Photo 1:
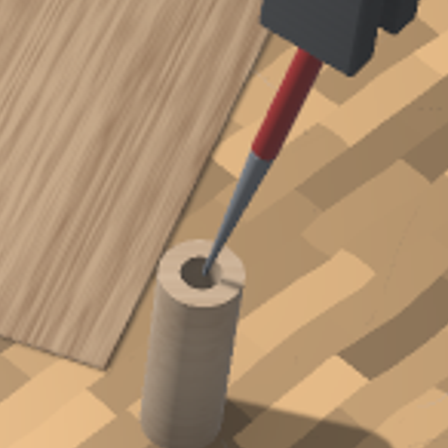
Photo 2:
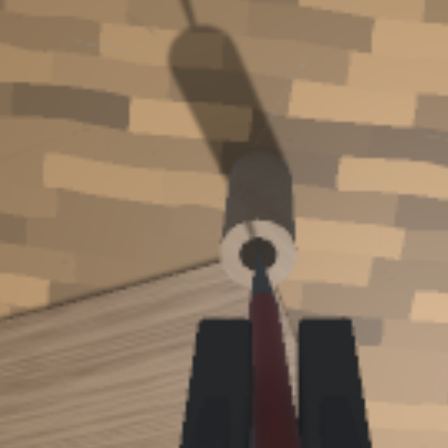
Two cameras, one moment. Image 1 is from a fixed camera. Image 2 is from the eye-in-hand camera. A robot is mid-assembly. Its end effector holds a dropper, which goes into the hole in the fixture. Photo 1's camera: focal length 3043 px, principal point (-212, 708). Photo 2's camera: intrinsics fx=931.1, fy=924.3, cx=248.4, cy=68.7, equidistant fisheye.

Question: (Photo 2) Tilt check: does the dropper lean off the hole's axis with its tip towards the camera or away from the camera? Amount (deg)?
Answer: Away, 13 degrees
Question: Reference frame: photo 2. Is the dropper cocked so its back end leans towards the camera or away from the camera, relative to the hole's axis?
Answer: Towards
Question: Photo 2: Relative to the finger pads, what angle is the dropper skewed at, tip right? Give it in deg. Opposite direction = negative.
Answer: -2
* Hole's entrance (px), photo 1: (201, 273)
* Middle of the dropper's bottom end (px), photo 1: (204, 274)
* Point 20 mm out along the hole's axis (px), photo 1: (210, 208)
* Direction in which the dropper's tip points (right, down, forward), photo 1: [-0.12, 0.37, 0.92]
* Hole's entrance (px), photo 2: (258, 254)
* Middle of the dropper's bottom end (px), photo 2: (258, 252)
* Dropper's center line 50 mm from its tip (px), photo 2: (263, 309)
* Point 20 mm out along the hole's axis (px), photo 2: (256, 293)
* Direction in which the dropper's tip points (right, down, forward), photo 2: [-0.01, -0.01, 1.00]
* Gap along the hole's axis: 0 mm
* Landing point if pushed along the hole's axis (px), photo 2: (258, 251)
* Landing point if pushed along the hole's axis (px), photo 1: (204, 275)
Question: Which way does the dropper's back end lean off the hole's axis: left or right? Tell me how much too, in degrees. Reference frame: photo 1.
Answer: Right, 10 degrees
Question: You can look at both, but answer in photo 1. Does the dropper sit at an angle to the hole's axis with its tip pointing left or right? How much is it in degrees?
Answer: Left, 10 degrees
